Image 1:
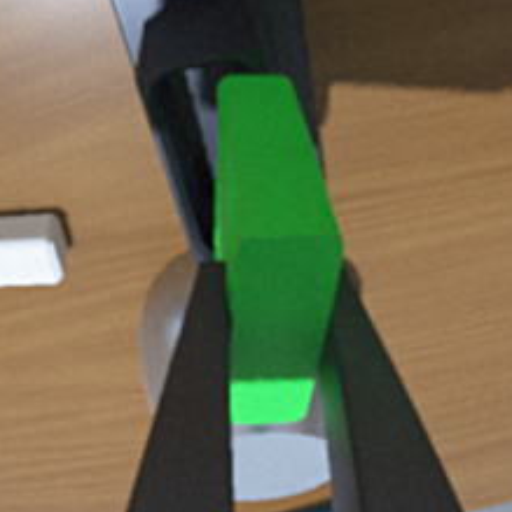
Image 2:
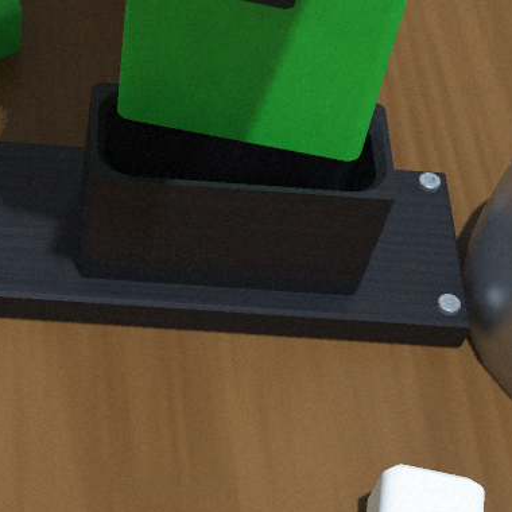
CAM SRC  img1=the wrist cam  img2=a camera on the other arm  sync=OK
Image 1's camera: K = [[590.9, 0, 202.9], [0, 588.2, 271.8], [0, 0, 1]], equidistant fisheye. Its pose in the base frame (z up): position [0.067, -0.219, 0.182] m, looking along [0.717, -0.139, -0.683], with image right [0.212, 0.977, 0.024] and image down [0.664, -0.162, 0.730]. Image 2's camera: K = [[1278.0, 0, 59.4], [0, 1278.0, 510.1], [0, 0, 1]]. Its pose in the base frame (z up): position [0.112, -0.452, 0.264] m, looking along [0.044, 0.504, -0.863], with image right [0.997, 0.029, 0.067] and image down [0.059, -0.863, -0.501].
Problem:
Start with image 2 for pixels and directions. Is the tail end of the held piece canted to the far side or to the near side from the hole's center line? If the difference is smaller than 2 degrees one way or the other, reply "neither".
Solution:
neither
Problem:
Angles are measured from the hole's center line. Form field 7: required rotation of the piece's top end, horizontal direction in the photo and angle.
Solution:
Right, 3°
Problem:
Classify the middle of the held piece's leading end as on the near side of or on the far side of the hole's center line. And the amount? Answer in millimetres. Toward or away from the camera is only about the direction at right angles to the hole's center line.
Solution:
Far side, 6.6 mm
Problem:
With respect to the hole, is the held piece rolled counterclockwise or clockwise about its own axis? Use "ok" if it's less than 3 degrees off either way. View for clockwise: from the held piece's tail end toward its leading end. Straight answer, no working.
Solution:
Clockwise
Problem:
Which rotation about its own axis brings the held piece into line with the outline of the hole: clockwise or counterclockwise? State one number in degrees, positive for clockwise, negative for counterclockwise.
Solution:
-12
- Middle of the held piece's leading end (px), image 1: [250, 172]
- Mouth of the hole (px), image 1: [224, 173]
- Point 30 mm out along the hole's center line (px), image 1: [231, 253]
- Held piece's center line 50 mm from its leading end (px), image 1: [272, 316]
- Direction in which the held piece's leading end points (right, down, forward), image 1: [-0.03, -0.70, 0.71]
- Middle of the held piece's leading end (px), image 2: [241, 113]
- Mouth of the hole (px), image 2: [241, 139]
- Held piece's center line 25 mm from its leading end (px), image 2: [259, 22]
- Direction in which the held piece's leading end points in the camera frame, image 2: [-0.03, 0.52, 0.86]
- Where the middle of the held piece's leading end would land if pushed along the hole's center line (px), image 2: [240, 118]
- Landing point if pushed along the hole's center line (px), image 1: [250, 169]
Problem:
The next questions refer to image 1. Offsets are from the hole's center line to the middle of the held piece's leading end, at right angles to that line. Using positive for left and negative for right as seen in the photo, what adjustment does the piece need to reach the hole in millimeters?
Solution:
+6.7 mm
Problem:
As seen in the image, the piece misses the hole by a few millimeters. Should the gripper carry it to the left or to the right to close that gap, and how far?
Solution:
To the left, 6.7 mm
